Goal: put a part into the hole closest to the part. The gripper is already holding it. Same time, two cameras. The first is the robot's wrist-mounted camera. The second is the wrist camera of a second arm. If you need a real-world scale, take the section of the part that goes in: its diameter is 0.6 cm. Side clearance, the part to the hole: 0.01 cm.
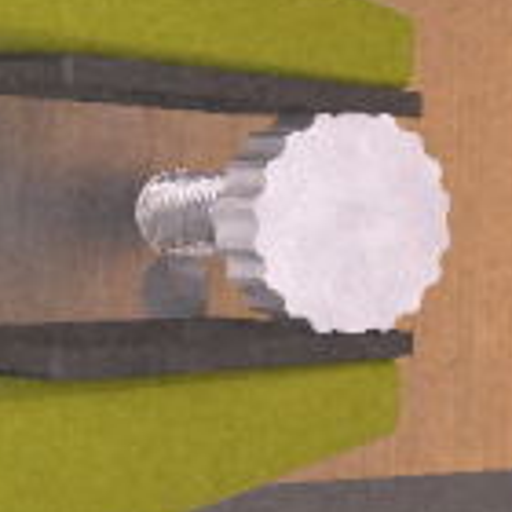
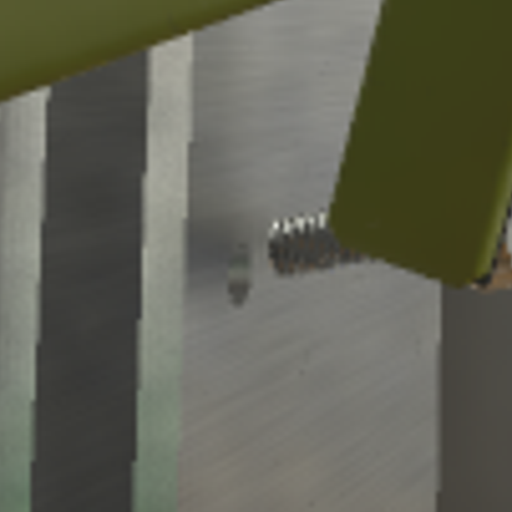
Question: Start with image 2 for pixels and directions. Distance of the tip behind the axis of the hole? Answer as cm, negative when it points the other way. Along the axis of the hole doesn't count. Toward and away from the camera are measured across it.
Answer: +0.56
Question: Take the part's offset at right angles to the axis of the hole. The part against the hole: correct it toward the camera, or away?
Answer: toward the camera
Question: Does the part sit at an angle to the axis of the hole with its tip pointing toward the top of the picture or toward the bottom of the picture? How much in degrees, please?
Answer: Down, 10°
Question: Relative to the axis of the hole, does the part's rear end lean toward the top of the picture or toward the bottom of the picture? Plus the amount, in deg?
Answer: Up, 10°
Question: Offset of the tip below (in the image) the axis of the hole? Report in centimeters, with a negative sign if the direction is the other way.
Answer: -0.26
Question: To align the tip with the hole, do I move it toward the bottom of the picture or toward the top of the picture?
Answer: Down
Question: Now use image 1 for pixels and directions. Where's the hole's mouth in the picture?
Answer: (175, 293)
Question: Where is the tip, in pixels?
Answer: (171, 211)
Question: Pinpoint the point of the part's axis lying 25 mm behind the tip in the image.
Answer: (350, 222)
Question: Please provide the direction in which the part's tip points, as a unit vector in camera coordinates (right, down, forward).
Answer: [-0.51, -0.03, 0.86]
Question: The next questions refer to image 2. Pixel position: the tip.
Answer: (278, 248)
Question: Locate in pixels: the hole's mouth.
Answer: (240, 274)
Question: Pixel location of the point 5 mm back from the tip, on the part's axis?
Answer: (324, 241)
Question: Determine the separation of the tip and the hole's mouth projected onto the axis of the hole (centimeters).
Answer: 0.17 cm
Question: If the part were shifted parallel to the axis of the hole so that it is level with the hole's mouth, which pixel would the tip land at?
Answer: (262, 248)
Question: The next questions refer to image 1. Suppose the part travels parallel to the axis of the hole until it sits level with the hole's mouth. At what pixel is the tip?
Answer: (157, 211)
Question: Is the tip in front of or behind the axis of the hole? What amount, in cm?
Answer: In front, 0.20 cm
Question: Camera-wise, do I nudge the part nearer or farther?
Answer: farther
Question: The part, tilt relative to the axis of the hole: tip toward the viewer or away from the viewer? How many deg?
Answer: Away, 10°
